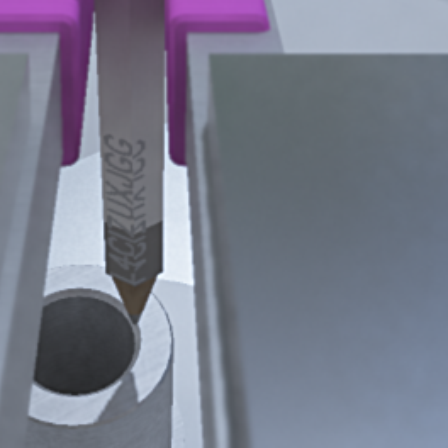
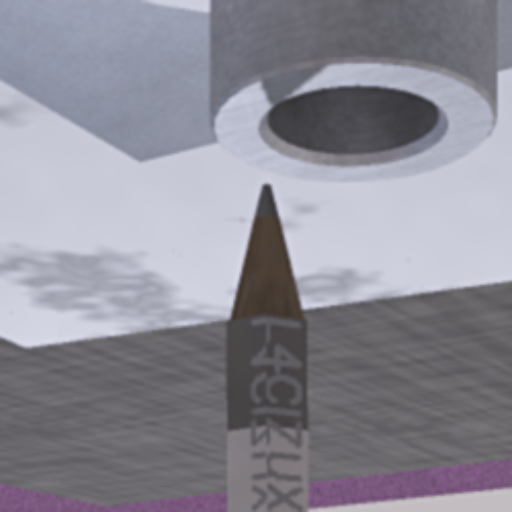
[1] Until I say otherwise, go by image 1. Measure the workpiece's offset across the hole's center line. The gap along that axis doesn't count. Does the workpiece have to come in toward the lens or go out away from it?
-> out
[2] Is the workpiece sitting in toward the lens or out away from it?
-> in
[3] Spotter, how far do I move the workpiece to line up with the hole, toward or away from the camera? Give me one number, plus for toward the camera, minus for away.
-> -1.7 mm
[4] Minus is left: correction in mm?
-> -8.5 mm
